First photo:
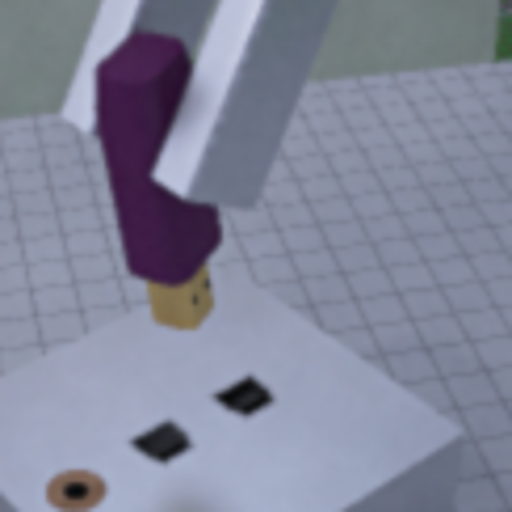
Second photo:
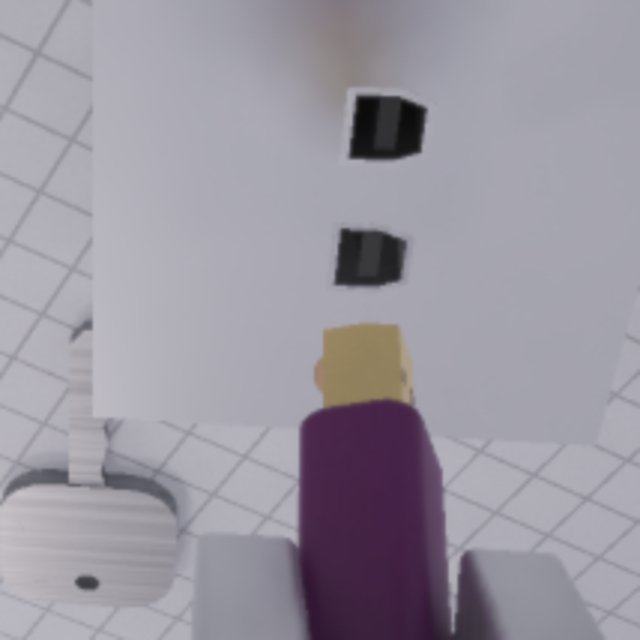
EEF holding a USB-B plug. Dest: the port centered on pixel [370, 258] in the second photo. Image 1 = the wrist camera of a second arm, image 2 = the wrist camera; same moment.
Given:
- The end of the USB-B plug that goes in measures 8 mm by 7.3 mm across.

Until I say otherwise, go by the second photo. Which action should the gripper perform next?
Tilt the USB-B plug's back end 2° right and 8° toward the camera, pivoting on its leading end. Twist it 20° clockwise, as seen from its back end. Move the USB-B plug 1 mm right and 7 mm away from the camera. Then slide it straight in.

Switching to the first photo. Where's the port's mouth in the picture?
[163, 443]

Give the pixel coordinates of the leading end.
[186, 313]

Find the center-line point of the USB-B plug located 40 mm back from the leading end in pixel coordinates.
[148, 103]

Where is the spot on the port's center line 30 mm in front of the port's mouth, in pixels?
[158, 296]

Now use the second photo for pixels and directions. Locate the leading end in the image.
[369, 347]

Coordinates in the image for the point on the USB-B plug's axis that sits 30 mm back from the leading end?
[375, 620]

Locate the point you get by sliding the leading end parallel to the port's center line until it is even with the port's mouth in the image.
[359, 209]

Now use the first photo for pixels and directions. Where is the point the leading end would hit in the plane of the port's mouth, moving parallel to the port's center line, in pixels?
[188, 419]
